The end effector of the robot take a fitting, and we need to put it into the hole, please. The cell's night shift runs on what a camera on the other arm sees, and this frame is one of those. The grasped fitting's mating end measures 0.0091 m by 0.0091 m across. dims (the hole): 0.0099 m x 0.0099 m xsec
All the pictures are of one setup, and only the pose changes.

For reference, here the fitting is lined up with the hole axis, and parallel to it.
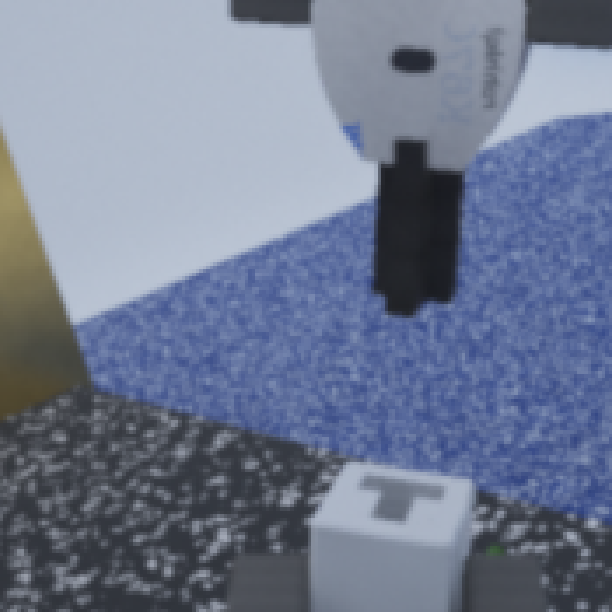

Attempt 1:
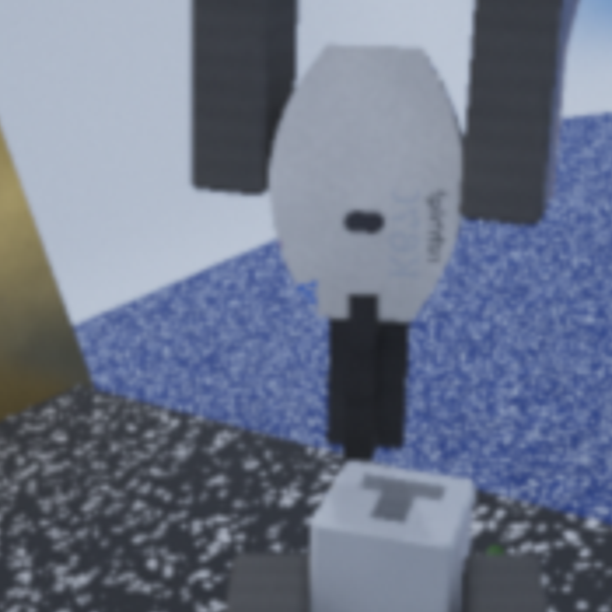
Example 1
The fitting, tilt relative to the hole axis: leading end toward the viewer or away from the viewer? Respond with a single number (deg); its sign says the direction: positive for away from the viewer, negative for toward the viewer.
-10
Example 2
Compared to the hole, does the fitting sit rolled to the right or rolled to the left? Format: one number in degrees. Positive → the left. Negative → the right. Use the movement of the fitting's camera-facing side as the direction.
-6
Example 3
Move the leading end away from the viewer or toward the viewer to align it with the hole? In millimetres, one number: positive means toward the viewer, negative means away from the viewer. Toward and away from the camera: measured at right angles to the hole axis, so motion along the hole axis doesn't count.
2.5
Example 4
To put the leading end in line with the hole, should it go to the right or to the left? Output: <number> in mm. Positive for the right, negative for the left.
4.1
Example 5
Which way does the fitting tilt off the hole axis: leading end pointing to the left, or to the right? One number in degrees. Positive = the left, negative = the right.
-1
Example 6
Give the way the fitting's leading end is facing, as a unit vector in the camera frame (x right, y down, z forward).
[-0.03, 0.99, 0.11]

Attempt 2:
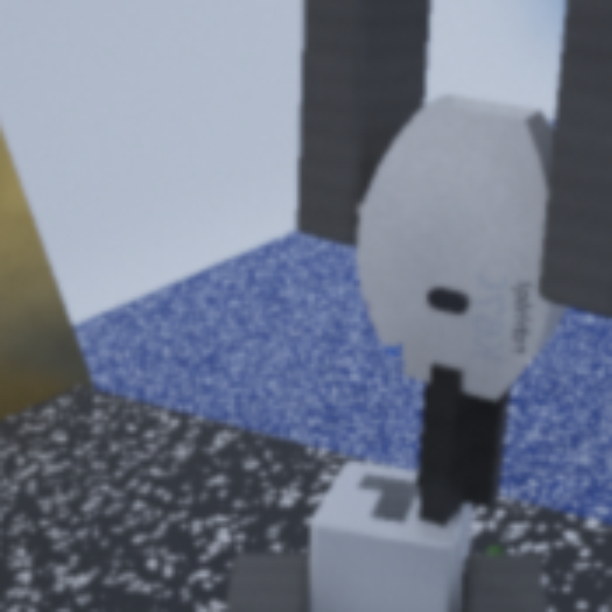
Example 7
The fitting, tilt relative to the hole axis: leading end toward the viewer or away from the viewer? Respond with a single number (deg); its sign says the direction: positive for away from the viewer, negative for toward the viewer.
4
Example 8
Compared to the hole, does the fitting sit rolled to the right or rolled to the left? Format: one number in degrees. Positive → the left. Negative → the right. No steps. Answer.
12
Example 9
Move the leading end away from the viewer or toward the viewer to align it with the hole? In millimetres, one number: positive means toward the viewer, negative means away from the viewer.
-1.2
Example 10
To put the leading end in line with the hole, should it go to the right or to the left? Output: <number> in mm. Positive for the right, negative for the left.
-5.7
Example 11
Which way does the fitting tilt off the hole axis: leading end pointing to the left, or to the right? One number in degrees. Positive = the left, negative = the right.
1
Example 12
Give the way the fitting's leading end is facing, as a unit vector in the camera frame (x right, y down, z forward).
[-0.06, 0.94, 0.34]

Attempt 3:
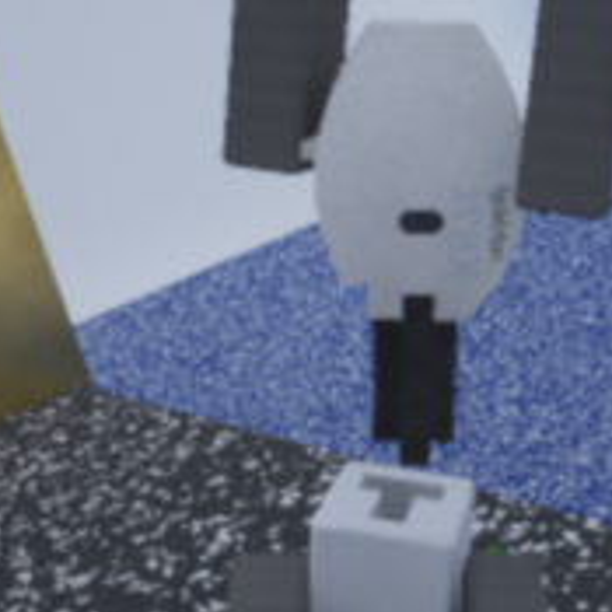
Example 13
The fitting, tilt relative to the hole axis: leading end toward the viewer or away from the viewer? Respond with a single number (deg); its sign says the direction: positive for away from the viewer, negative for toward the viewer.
-1
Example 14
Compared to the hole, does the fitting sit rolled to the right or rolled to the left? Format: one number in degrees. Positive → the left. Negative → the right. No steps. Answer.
-14
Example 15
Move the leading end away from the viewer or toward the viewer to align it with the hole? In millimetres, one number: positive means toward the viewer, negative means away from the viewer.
-3.4
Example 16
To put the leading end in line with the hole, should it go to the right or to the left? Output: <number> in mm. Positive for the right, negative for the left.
-1.5
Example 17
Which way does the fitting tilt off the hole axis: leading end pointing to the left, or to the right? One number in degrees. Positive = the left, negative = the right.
-2
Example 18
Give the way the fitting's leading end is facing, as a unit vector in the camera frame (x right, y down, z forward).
[-0.02, 0.96, 0.26]

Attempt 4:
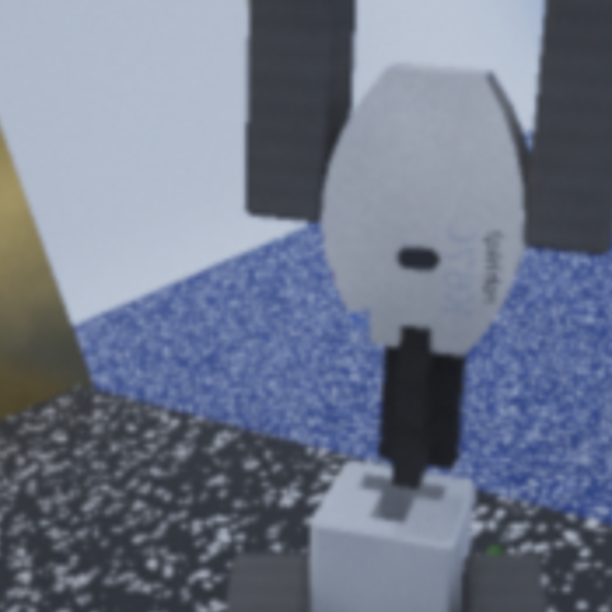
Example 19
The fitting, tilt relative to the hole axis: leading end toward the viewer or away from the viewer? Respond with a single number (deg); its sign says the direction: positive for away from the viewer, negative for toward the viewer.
0
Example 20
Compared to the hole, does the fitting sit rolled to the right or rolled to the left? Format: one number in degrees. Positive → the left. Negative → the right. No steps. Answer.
0
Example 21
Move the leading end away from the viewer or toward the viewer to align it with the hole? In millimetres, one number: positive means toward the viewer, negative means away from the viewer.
1.4
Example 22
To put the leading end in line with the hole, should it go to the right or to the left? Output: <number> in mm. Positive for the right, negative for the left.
-1.7
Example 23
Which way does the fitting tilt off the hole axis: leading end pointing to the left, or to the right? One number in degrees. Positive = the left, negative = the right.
0
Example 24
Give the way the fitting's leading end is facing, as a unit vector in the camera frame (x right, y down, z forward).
[-0.05, 0.96, 0.28]

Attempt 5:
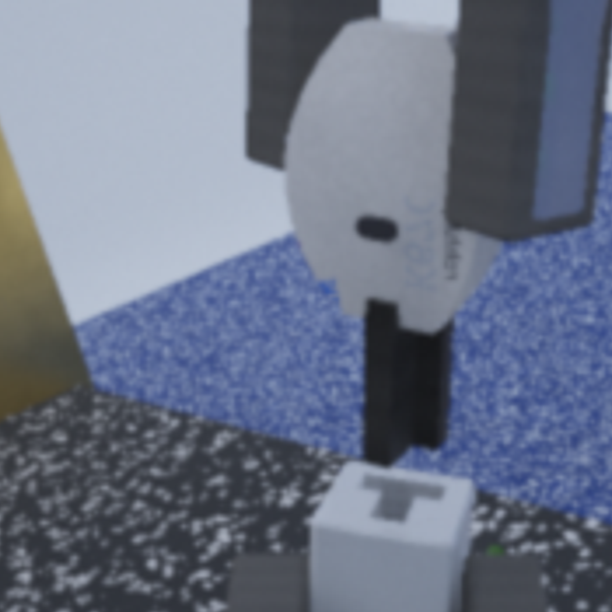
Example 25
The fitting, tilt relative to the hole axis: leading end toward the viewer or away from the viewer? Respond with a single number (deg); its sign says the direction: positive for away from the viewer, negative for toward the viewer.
3
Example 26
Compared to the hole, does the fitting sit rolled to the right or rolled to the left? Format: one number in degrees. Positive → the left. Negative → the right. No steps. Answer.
13
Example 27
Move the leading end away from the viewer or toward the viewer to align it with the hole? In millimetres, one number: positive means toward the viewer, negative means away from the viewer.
-3.5
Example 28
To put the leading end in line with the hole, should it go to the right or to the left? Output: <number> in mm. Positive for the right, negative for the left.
0.6
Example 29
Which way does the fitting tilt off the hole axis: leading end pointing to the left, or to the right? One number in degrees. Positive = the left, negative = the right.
-2
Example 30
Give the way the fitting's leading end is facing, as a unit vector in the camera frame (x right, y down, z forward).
[-0.02, 0.94, 0.33]

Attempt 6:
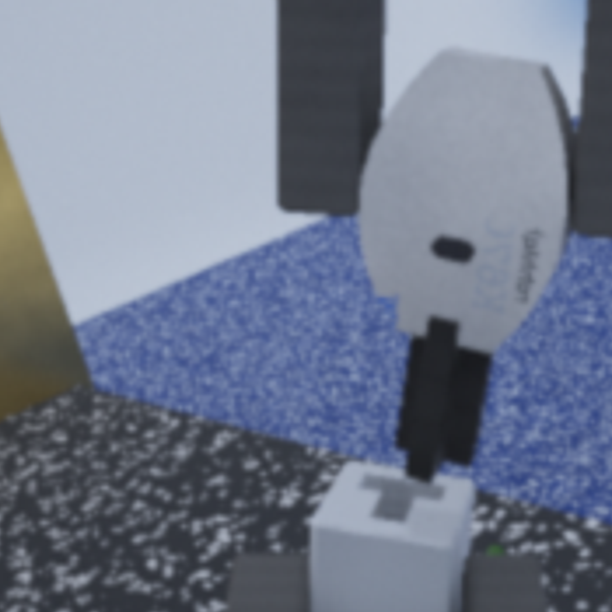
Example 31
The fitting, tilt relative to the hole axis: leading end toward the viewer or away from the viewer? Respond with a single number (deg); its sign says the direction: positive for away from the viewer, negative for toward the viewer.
1
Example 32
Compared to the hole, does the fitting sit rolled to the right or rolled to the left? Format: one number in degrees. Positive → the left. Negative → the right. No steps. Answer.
4
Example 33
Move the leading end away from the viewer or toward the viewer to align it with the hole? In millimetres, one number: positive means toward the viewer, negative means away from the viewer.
-0.7
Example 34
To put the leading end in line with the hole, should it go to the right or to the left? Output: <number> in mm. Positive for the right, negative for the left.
-3.3
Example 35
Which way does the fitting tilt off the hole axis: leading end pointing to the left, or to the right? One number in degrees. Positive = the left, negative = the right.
5
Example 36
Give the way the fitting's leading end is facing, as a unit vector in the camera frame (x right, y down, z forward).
[-0.14, 0.95, 0.29]

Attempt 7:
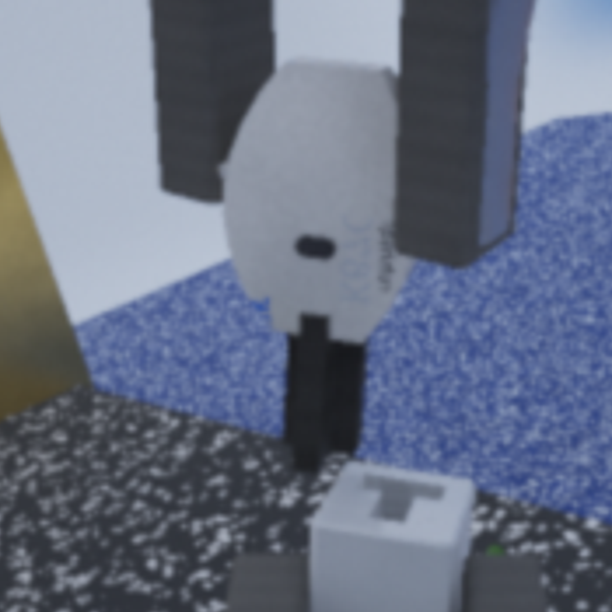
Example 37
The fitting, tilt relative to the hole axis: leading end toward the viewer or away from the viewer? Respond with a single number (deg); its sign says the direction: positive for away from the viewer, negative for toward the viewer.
0
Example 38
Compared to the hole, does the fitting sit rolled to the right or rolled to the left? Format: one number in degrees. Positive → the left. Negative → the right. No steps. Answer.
-1
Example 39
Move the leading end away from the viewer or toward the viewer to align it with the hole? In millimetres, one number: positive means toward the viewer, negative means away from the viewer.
4.6
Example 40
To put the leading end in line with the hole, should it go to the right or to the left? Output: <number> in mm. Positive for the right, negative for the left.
9.6
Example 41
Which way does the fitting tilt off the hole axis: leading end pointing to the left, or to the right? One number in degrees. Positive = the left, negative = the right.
1
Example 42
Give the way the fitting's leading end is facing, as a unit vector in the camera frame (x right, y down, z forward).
[-0.07, 0.96, 0.27]
